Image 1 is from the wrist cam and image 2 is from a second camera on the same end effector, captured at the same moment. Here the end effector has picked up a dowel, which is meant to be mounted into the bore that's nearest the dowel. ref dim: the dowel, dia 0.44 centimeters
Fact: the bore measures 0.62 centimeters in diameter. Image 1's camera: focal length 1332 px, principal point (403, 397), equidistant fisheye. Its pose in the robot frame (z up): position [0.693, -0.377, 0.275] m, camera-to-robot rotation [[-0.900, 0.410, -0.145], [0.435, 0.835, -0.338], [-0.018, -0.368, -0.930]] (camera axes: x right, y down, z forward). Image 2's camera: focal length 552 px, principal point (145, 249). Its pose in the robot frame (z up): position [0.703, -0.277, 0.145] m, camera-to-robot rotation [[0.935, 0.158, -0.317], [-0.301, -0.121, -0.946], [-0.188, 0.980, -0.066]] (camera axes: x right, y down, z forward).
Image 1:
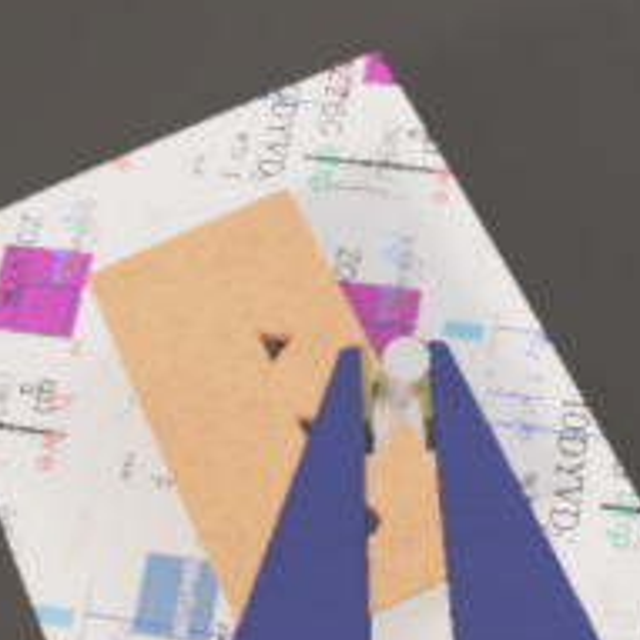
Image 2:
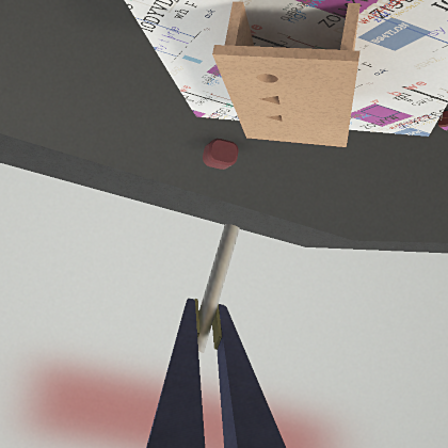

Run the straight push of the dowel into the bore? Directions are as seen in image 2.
No. Swing the dowel's rear end 6 degrees right and 9 degrees away from the camera, pivoting on its leading end. Move the dowel 2 mm right and 4 mm away from the camera. Then guide it straight in.
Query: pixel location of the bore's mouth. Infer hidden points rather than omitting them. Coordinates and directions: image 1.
(361, 519)
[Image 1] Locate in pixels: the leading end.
(370, 438)
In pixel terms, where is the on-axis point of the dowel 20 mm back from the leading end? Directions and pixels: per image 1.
(388, 398)
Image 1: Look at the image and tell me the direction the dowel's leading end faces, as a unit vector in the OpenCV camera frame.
[-0.12, 0.24, 0.96]
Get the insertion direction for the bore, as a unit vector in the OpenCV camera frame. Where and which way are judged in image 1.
[0.02, 0.37, 0.93]
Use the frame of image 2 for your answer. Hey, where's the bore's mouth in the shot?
(267, 78)
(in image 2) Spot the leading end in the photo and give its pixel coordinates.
(232, 227)
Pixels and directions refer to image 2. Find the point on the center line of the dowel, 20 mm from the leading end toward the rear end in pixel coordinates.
(212, 295)
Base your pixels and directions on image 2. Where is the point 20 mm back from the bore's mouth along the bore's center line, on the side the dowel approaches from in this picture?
(255, 145)
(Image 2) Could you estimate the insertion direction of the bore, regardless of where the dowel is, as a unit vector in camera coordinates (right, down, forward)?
[0.19, -0.98, 0.07]
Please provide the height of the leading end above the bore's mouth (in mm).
45
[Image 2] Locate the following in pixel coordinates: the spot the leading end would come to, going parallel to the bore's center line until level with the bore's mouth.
(260, 72)
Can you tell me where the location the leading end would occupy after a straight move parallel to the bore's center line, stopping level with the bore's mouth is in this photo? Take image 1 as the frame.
(382, 537)
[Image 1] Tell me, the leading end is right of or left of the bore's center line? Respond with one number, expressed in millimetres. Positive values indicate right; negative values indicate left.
3
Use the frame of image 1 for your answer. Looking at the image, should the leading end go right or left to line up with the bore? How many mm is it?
3 mm left
